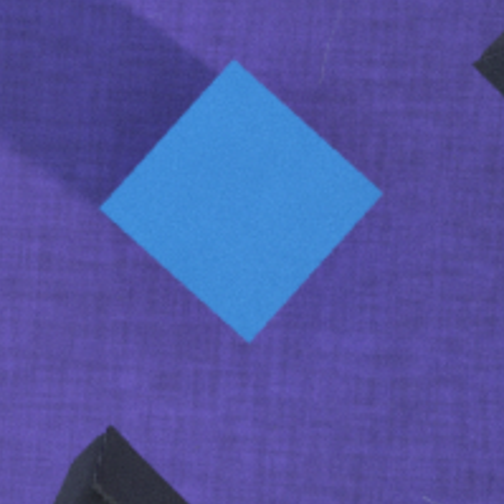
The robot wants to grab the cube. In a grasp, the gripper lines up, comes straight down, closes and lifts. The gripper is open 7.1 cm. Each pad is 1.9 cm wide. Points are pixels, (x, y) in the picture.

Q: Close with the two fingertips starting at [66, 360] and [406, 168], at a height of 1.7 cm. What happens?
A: It's held firmly, and lifts cleanly.
